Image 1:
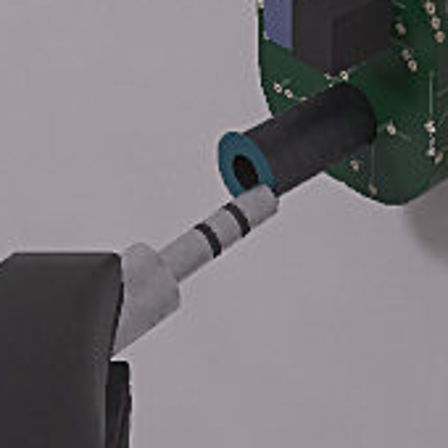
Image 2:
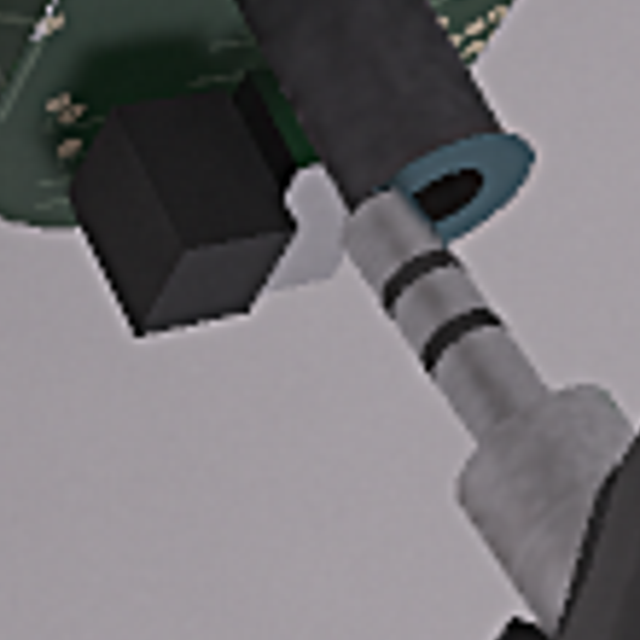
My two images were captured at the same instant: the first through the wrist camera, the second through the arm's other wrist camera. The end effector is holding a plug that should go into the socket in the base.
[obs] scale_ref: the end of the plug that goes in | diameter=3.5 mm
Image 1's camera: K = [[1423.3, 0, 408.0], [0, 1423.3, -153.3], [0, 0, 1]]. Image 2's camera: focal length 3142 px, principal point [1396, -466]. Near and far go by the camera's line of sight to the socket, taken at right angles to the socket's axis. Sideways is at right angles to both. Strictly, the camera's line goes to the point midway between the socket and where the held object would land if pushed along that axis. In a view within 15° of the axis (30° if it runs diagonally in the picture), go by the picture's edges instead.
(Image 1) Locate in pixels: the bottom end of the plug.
[270, 195]
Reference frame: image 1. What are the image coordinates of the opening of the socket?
[245, 172]
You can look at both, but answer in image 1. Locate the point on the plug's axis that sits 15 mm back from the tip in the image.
[147, 282]
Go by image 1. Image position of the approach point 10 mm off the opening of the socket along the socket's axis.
[165, 216]
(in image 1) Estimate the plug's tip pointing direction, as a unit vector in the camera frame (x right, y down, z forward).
[0.68, -0.37, 0.63]
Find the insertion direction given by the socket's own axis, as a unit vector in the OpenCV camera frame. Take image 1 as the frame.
[0.68, -0.26, 0.69]
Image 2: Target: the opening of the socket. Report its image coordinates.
[441, 197]
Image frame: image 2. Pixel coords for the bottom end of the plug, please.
[371, 211]
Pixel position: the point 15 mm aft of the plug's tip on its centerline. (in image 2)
[547, 466]
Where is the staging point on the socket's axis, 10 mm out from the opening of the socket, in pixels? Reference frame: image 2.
[543, 380]
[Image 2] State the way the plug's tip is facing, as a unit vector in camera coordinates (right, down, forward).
[-0.64, -0.59, 0.49]
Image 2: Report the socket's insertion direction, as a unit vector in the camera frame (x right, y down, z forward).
[-0.57, -0.69, 0.45]
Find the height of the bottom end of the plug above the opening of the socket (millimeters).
0.3 mm
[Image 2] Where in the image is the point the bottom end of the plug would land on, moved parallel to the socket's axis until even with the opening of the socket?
[368, 205]
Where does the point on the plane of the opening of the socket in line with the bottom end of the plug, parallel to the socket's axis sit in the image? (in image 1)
[272, 194]
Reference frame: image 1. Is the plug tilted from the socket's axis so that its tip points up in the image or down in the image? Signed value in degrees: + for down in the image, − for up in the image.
-5
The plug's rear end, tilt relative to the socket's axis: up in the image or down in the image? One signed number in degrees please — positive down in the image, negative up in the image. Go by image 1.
5
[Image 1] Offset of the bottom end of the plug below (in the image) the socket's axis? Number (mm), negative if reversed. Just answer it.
3.1
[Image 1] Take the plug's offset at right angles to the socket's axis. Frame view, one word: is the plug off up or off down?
down
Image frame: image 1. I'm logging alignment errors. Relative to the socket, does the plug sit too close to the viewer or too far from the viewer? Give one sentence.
It sits too close to the viewer.
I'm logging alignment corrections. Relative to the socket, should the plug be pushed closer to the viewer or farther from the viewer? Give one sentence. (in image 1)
It should be pushed farther from the viewer.
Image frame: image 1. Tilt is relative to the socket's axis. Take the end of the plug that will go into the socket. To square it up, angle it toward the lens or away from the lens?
Away from the lens
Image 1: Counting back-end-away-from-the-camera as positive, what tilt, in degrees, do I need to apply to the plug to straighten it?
-5 degrees
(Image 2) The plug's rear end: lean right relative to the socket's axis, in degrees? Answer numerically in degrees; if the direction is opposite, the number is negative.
5
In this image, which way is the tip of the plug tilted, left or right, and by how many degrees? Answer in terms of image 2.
Left, 5 degrees
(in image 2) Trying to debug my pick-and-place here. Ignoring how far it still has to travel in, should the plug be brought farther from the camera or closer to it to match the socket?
Farther
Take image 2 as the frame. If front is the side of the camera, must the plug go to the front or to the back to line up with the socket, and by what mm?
To the back, 2.8 mm.
